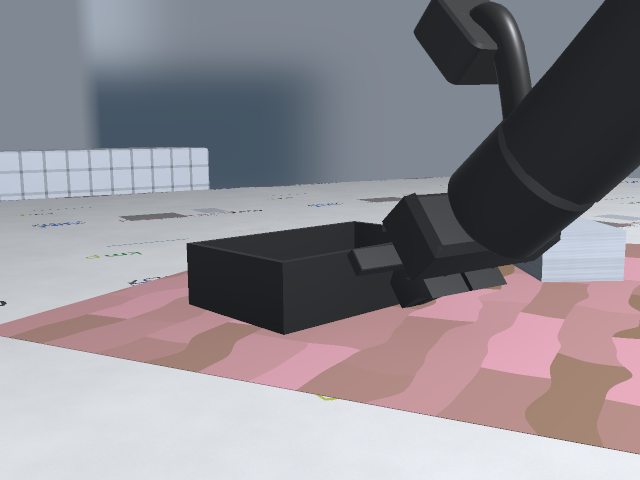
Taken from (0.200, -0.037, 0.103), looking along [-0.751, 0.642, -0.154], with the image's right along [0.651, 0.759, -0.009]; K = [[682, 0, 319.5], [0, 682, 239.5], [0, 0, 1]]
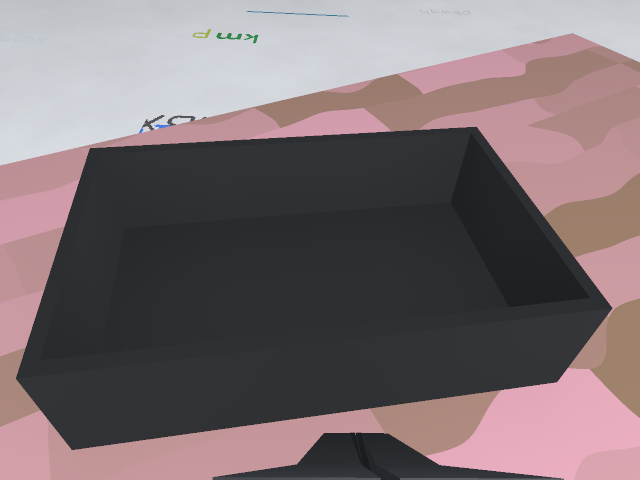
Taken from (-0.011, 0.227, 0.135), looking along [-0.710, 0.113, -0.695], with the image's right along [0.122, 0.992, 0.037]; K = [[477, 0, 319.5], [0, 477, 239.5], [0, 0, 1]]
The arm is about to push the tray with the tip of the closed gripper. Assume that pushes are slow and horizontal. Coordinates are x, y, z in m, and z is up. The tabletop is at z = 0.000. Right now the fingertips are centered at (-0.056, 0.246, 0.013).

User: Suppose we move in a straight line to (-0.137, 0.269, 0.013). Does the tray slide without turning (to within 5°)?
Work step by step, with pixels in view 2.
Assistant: The push goes from (354, 463) to (379, 235).
In view 2, it goes mostly up.
The center of mass is at (310, 270).
The push's line passes right of the center of mass.
Pushing up, right of the center of mass, turns it counterclockwise.
Answer: No

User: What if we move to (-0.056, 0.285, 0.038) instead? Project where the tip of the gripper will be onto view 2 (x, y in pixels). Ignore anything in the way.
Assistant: (536, 400)

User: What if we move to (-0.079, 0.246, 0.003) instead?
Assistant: (339, 398)
